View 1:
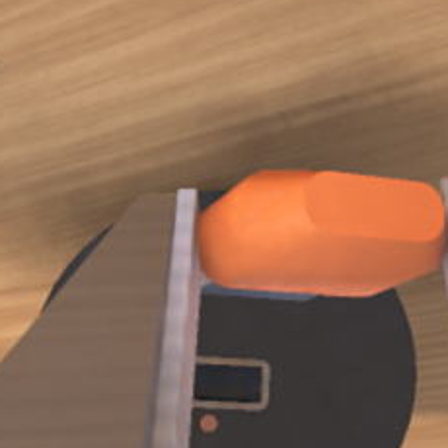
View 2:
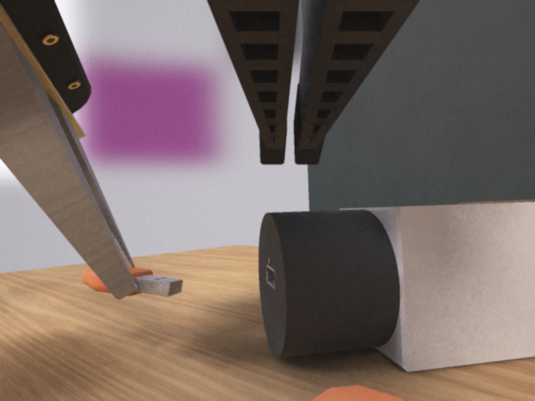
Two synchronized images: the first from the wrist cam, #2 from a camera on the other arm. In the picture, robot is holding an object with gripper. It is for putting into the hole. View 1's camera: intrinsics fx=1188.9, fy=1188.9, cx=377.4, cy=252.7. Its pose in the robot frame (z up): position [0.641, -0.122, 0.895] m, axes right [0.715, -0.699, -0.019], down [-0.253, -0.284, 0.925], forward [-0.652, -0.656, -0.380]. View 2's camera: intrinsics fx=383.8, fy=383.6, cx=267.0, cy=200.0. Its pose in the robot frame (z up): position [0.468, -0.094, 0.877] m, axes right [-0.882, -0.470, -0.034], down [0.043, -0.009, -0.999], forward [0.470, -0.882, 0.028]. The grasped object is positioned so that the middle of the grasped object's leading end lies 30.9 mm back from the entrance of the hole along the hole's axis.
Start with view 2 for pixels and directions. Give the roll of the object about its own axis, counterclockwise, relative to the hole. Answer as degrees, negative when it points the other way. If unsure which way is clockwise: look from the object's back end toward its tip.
4

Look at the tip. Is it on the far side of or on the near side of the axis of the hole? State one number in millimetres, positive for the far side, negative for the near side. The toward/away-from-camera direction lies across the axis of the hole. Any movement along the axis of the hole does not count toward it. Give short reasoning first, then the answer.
View 2: tip at (176, 287), hole at (270, 276)
View 1: tip at (250, 275), hole at (211, 382)
Let g be the gap along the axis, d the offset away from view 2's camera, and s the offset downward in view 2
s ≈ 1.7 mm
In view 2 it looks 31.1 mm out along the axis: 0.98 g + 0.18 d = 31.1
In view 1 it looks 4.0 mm across the axis (right is positive): 1.0 d - 0.07 s = 4.0
Solving: g = 31.0 mm, d = 4.1 mm
So: 4.1

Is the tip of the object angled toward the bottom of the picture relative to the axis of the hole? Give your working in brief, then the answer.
Tip at (176, 287)
20 mm back along its center line: (119, 279)
If it were straight, that would be at (111, 292)
The difference has a component of 12.7 px toward the top of the picture
At about 3.13 px/mm, that's 12.7 / 3.13 = 4.1 mm
Its back end leans asin(4.1 / 20) = 12° that way, so its tip points toward the bottom of the picture
So: Yes

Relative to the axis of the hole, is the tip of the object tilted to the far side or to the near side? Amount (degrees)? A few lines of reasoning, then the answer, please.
If it were straight, the object would be seen about 93° from end-on
It's seen about 109° from end-on
Its back end leans 109 - 93 = 16° to the far side, so its tip points to the near side
So: 16 degrees to the near side

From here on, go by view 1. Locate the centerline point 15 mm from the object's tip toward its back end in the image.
(306, 244)

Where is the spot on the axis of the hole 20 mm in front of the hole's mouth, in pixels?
(210, 330)

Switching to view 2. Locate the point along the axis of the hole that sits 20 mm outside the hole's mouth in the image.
(209, 280)

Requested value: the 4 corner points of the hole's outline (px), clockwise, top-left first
(266, 266), (274, 271), (274, 286), (267, 280)

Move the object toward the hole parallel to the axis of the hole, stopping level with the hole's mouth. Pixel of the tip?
(268, 281)

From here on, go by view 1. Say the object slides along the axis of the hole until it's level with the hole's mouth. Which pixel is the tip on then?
(244, 365)
